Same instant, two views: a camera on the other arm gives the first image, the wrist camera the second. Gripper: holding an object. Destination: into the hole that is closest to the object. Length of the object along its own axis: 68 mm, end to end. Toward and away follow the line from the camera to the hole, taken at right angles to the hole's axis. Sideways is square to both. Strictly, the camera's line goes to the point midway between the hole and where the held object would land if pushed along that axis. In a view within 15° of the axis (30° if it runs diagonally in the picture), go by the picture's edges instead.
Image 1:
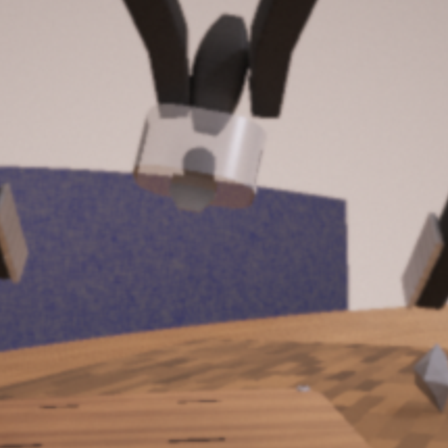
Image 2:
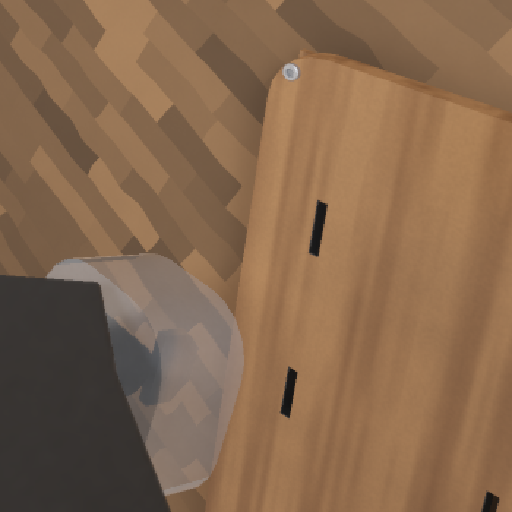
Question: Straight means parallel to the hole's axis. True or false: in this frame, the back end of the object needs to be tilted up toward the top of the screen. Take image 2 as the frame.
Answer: False

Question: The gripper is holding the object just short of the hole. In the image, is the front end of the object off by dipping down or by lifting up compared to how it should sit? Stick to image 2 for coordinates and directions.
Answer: down

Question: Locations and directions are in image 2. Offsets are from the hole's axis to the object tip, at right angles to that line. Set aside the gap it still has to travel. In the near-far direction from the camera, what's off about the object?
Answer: It's too near the camera.
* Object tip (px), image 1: (188,210)
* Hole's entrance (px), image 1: (199,401)
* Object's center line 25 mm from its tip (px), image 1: (205,134)
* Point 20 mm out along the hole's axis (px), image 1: (197,339)
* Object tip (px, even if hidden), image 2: (192,361)
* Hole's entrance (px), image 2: (317,229)
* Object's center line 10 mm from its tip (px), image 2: (153,368)
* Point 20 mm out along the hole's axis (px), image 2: (268,258)
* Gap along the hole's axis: 59.8 mm
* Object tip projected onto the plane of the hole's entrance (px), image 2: (358,252)
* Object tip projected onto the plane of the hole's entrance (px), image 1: (196,408)
